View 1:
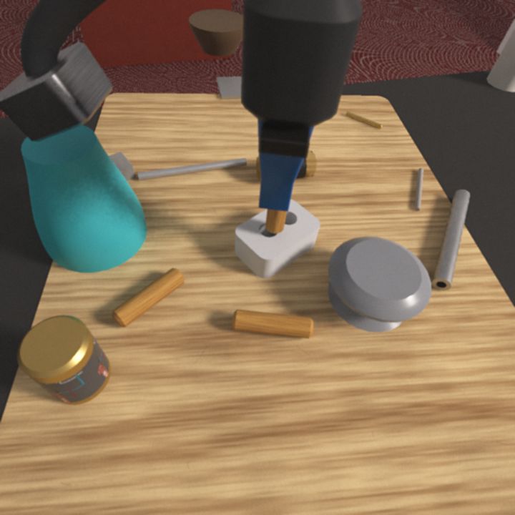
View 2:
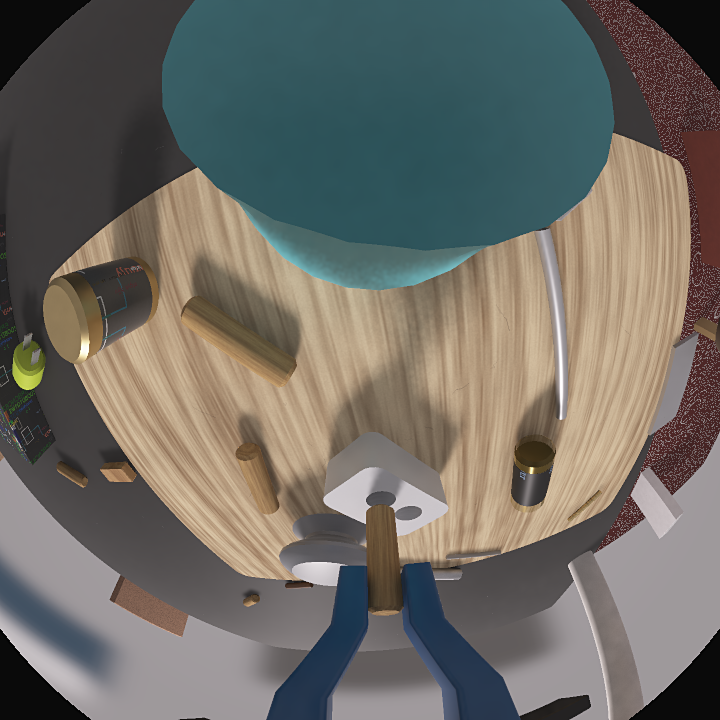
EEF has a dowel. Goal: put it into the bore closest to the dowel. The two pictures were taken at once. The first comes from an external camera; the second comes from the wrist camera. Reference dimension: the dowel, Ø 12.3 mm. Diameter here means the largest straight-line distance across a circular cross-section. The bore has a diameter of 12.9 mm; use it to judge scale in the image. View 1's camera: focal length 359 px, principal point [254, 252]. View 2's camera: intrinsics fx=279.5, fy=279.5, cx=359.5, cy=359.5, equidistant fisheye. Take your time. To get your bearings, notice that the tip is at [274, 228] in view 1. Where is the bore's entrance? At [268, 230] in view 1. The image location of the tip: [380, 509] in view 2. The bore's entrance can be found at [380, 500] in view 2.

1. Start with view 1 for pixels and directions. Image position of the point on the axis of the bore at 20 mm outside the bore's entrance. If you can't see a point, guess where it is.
[271, 208]
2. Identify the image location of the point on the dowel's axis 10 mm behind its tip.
[275, 217]
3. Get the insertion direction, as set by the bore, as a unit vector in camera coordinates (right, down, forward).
[-0.06, 0.62, 0.78]
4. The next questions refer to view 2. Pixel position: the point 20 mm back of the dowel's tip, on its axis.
[382, 549]
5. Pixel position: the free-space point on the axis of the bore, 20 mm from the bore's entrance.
[383, 539]
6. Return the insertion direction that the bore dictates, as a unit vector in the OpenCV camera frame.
[0.00, -0.43, 0.90]
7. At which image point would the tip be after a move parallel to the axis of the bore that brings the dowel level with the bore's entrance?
[379, 504]
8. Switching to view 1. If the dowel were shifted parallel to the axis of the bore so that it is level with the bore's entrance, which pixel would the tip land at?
[273, 231]
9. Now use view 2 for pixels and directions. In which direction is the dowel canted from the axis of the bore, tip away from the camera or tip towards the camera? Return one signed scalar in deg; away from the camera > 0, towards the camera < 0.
0
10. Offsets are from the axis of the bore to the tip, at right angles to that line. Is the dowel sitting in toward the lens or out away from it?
out
